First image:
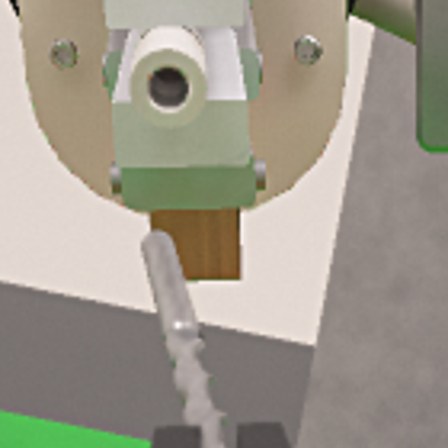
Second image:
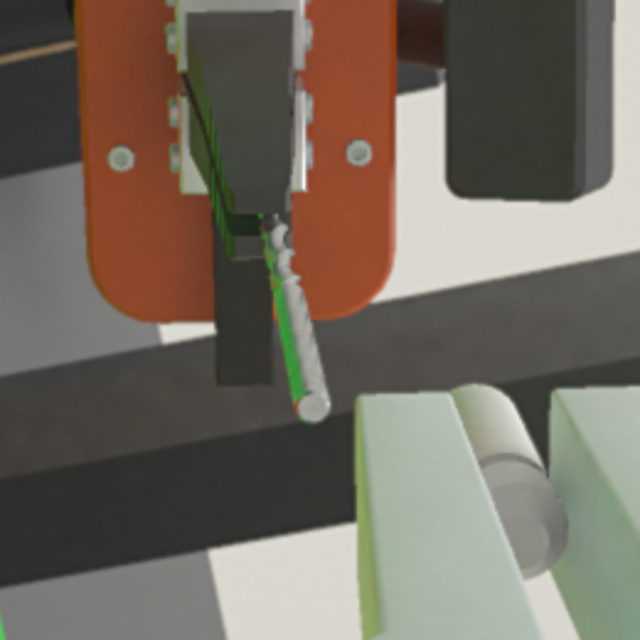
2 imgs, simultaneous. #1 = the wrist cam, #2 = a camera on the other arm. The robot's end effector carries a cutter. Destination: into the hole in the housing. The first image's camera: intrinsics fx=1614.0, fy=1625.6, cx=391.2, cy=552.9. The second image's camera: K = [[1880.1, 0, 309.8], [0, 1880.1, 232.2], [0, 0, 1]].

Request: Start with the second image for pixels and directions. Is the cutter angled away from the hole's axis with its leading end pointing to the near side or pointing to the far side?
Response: Far side
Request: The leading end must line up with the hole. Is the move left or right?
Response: Right
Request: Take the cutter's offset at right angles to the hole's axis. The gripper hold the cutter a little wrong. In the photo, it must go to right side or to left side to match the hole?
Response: Right side
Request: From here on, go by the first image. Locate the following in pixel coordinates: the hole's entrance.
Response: (168, 88)
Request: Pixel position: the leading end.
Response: (157, 245)
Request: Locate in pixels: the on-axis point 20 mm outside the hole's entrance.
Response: (166, 129)
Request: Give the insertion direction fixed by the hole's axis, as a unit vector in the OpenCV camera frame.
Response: [-0.11, -0.44, 0.89]
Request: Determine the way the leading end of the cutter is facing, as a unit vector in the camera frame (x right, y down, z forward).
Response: [-0.21, -0.46, 0.86]
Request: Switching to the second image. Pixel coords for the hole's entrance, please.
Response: (473, 428)
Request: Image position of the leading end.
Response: (312, 407)
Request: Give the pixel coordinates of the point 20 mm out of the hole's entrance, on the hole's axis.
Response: (443, 355)
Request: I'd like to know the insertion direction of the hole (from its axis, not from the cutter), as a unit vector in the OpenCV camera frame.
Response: [0.06, 0.24, -0.97]
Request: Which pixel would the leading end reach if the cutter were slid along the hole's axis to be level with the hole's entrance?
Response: (320, 452)
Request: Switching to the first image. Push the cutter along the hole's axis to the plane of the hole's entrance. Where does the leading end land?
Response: (158, 216)
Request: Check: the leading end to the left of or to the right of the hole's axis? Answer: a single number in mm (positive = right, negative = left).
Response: -1.8
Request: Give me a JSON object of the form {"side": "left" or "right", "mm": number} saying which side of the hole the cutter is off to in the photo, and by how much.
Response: {"side": "left", "mm": 1.8}
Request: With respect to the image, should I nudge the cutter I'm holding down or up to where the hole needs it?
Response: up
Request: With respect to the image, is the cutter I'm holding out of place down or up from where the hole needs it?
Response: down
